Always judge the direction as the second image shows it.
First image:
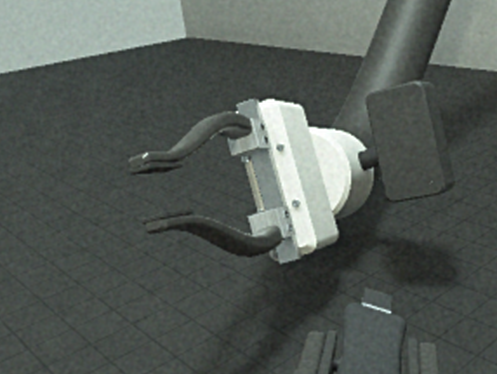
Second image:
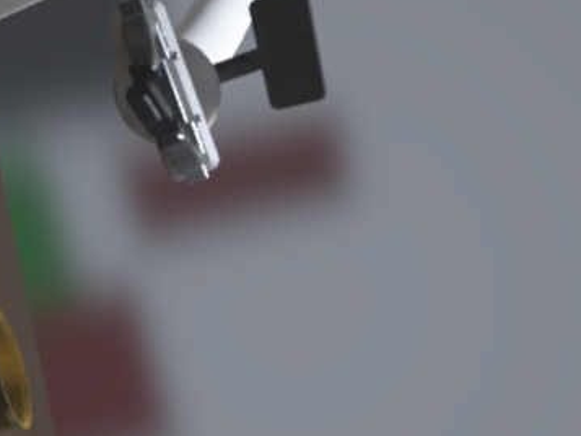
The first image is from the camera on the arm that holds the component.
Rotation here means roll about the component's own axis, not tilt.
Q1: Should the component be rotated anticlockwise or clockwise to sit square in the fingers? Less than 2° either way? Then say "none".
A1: Clockwise

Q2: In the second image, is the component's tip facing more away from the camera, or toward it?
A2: Toward

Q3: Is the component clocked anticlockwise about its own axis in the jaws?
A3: Yes
